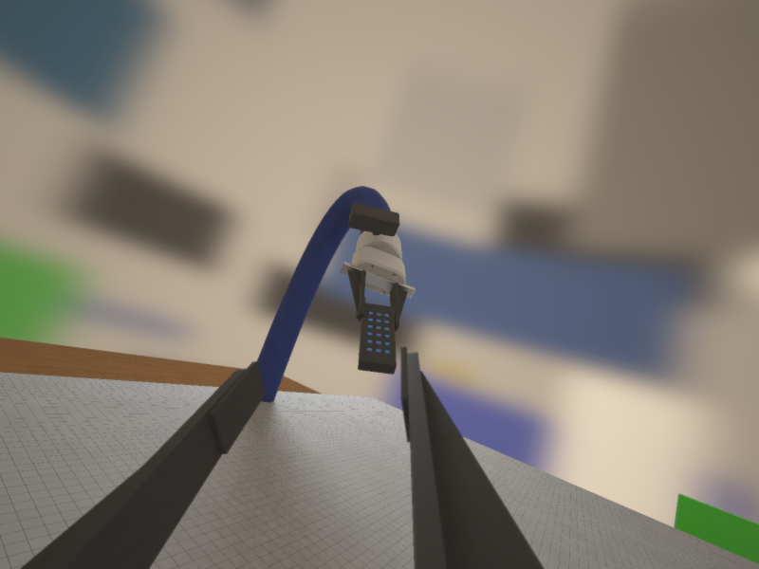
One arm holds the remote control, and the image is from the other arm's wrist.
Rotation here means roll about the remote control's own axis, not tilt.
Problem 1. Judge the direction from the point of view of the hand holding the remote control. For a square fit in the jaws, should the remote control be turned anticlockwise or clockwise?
Anticlockwise
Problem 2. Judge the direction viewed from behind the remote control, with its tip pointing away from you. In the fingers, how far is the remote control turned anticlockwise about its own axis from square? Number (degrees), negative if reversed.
-14
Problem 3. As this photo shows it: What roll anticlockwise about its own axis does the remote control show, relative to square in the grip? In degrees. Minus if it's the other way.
14
